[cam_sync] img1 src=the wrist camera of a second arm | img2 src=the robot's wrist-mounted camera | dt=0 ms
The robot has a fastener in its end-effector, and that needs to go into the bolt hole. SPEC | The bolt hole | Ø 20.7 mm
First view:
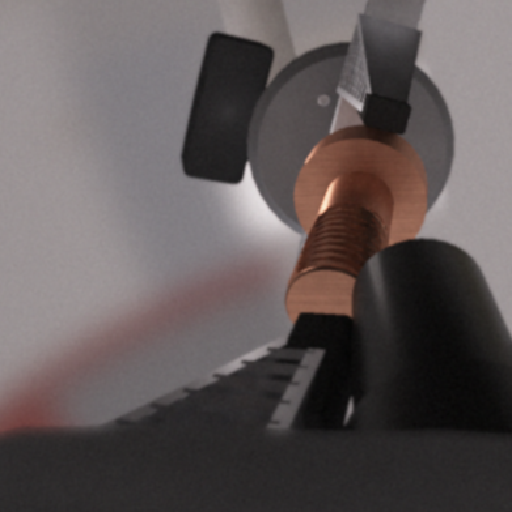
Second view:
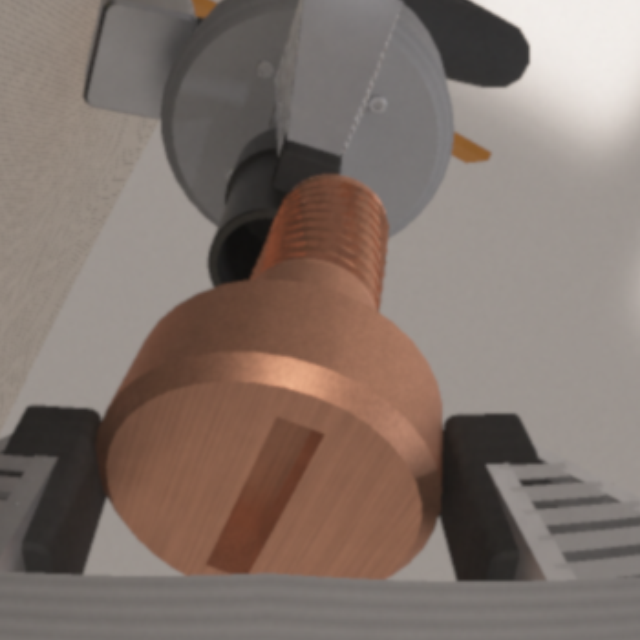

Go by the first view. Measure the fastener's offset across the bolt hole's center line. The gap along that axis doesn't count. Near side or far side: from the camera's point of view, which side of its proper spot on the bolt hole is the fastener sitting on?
Far side
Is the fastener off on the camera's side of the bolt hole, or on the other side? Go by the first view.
the other side
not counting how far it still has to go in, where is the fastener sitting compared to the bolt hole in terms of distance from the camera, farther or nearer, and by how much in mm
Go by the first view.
farther, 7.5 mm
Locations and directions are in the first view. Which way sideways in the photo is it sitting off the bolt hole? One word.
left
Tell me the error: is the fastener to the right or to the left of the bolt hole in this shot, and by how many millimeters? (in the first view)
To the left, 17.0 millimeters
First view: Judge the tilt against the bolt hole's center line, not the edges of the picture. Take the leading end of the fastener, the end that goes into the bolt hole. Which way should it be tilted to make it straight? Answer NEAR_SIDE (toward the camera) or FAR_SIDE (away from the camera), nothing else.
NEAR_SIDE
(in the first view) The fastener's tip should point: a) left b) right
b
